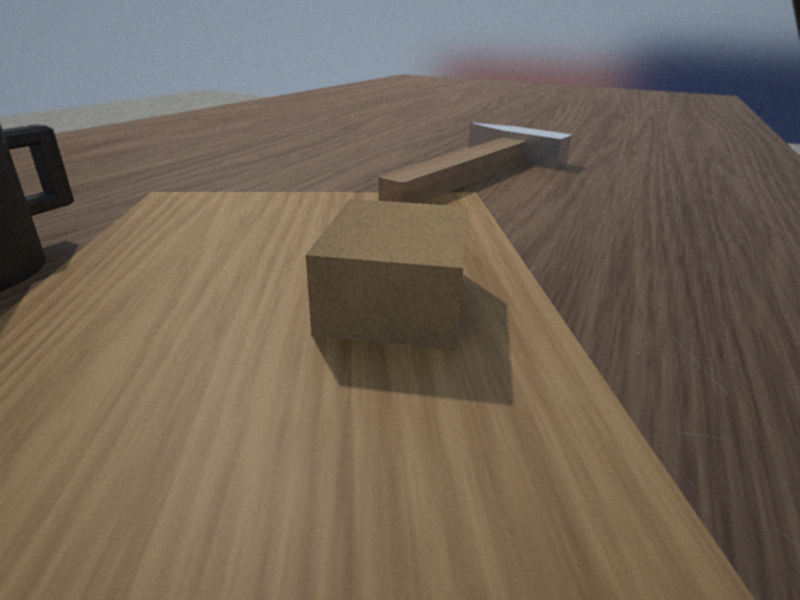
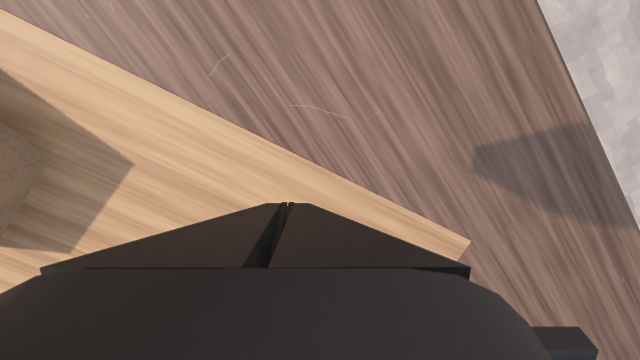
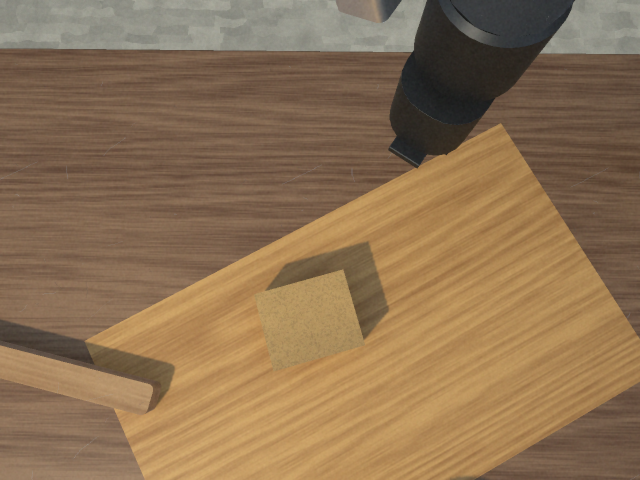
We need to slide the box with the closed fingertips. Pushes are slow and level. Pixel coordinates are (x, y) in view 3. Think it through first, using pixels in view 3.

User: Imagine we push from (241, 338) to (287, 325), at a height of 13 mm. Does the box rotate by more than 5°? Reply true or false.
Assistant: Center of mass: (309, 319)
Looking along the push, its line passes 1 mm left of the center of mass.
That leaves almost no lever to turn it.
Answer: false
